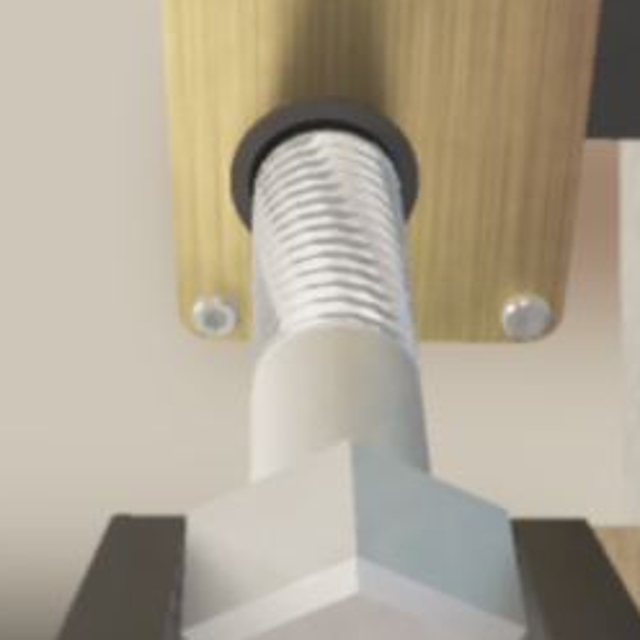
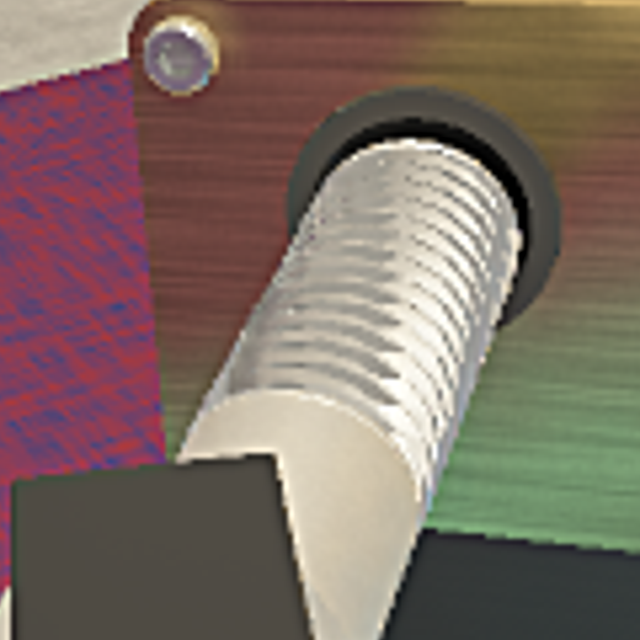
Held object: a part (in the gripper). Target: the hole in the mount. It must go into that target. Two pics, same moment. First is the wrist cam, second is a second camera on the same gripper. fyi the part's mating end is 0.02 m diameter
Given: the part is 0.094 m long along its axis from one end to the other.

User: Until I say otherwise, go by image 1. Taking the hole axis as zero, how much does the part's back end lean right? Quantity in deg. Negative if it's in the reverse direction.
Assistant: +1

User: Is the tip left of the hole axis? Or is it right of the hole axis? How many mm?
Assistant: 0 mm

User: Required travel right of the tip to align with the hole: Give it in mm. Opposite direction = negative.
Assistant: 0

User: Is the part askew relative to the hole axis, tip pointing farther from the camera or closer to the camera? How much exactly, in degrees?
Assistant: 2° farther

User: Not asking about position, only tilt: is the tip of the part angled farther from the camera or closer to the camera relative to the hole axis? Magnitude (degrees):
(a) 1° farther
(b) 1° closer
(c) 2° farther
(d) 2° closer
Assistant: c

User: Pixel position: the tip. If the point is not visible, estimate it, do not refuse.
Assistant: [326, 191]

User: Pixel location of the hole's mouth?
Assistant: [324, 185]

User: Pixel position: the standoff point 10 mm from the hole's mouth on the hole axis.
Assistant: [324, 226]

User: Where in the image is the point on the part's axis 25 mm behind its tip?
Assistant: [331, 294]

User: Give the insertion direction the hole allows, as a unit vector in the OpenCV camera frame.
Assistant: [0.01, -0.62, 0.78]

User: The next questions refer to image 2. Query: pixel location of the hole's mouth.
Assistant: [419, 222]

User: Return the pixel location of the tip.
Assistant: [415, 233]

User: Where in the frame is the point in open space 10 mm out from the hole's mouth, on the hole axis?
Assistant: [392, 271]

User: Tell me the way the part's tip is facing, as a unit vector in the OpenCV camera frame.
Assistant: [0.34, -0.58, 0.74]

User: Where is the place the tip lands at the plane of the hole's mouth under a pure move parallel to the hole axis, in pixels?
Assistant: [420, 225]

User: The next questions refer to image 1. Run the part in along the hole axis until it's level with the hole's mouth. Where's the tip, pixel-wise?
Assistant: [326, 184]
